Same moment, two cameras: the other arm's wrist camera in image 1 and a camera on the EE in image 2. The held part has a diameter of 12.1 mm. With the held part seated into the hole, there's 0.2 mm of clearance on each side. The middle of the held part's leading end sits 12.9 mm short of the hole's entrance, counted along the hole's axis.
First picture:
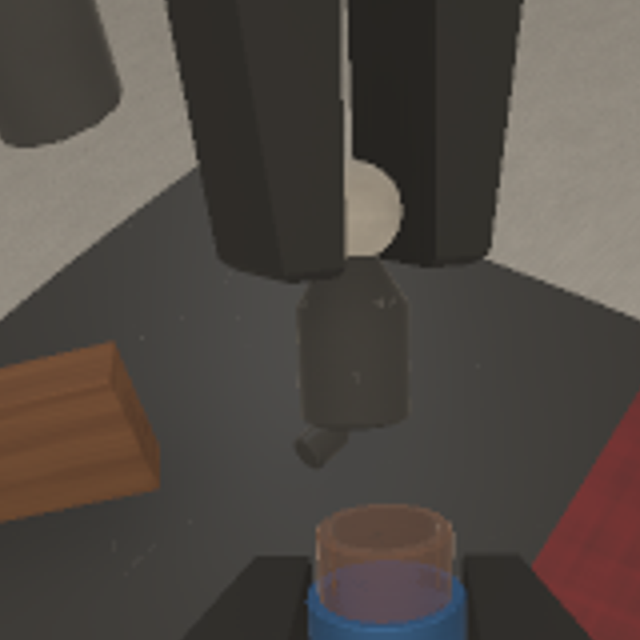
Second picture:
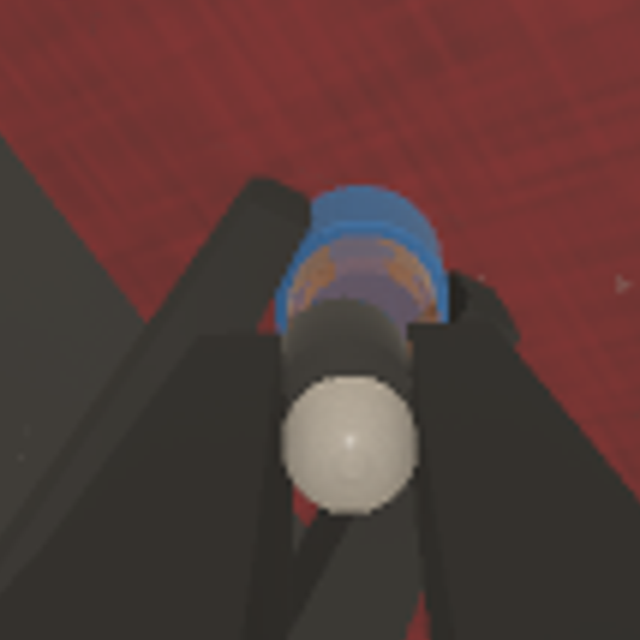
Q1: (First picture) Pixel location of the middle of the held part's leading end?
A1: (356, 417)
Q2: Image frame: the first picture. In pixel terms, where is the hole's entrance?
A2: (384, 527)
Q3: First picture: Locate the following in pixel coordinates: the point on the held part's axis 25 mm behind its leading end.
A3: (349, 187)
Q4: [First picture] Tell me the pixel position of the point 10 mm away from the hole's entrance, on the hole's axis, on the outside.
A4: (381, 443)
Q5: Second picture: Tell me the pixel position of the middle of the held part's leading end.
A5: (342, 358)
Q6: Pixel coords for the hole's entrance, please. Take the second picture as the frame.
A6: (363, 331)
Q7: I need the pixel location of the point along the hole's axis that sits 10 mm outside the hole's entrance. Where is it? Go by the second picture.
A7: (365, 365)
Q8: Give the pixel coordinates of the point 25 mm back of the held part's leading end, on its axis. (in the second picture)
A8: (350, 455)
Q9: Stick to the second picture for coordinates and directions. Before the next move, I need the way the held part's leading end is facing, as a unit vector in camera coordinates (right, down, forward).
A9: [-0.03, -0.35, 0.94]
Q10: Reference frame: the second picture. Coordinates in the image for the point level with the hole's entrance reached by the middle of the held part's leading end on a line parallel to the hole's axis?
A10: (341, 314)
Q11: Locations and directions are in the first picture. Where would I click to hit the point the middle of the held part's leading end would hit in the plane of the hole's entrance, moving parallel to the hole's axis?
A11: (359, 526)
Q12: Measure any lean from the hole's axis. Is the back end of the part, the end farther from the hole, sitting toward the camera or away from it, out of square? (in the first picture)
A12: Away from it
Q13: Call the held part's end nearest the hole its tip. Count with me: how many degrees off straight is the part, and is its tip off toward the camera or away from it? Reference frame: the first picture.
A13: 3 degrees, toward the camera.
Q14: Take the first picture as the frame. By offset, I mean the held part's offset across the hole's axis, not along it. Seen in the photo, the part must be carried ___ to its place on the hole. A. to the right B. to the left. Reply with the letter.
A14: A
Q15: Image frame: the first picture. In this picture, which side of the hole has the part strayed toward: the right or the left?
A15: It has strayed toward the left.
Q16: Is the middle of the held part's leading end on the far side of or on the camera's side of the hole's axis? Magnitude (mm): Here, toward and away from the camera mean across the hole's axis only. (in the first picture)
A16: far side, 0.6 mm
